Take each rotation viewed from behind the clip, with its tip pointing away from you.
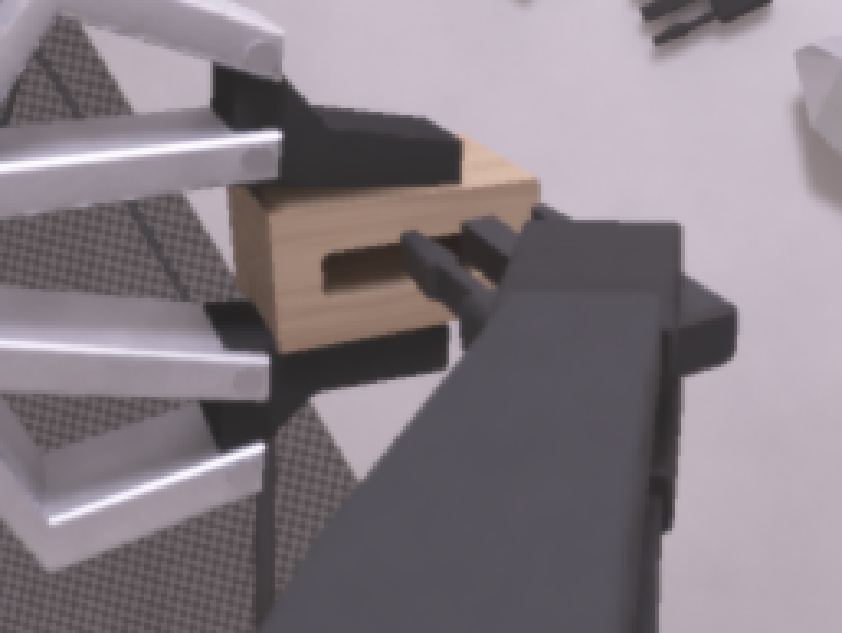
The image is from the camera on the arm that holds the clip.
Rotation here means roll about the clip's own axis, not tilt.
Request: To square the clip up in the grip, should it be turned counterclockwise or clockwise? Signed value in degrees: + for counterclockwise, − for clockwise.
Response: 2.8
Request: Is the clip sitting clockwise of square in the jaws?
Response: Yes
